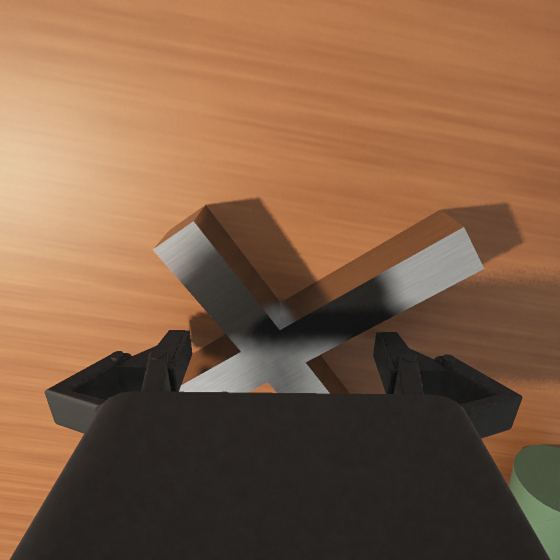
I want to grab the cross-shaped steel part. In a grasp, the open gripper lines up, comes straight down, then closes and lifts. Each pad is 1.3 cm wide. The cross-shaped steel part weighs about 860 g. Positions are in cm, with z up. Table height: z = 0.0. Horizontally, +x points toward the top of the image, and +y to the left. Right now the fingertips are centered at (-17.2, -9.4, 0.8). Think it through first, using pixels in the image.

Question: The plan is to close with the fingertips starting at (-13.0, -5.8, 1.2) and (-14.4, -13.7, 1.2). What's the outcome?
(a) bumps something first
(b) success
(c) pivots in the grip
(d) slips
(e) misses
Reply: Open fingertips: (186, 258) and (390, 290)
Their height above the table: 1.2 cm
Way in: a finger hits the cross-shaped steel part at (179, 279).
Answer: a
